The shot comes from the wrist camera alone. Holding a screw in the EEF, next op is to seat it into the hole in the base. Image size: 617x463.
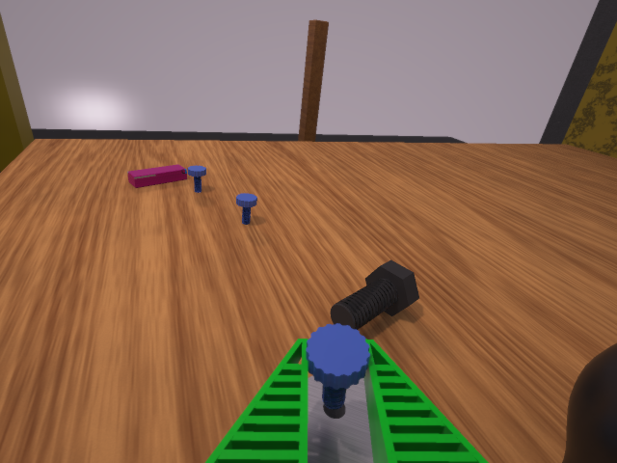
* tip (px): (333, 398)
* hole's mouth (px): (334, 407)
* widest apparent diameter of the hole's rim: 23 px
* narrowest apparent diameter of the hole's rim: 20 px
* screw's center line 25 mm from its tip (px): (337, 351)
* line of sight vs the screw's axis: 32 degrees
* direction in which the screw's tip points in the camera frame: [-0.01, 0.84, 0.54]
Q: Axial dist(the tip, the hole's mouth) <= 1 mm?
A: no
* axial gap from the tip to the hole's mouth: 9.9 mm
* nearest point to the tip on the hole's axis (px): (338, 390)
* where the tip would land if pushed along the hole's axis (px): (329, 417)
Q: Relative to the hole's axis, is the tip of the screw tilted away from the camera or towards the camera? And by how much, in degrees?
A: away, 6 degrees
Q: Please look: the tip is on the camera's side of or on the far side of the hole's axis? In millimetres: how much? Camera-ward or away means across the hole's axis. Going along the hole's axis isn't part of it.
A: camera's side, 4.0 mm
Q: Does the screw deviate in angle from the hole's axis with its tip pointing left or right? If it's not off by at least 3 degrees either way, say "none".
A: right
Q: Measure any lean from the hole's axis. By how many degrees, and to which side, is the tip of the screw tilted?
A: 4° to the right
